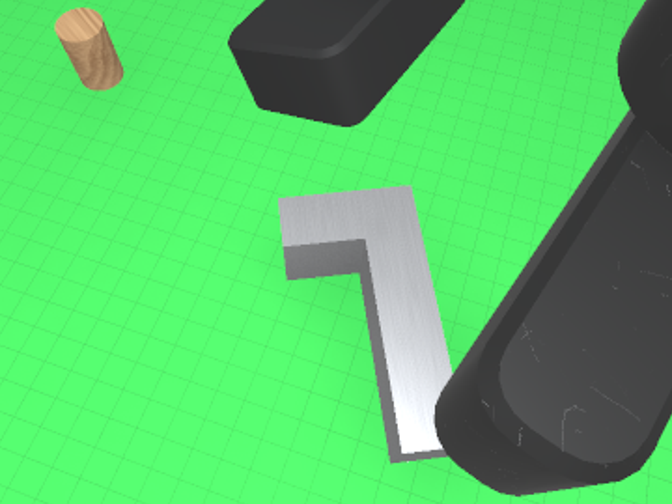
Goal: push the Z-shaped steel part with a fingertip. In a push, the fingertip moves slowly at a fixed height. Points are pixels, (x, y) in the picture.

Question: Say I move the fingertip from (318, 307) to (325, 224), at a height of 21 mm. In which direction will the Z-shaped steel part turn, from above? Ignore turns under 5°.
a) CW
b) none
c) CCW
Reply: a

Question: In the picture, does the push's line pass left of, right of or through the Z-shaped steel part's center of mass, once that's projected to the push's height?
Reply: Left of it

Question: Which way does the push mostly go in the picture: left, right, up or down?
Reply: up
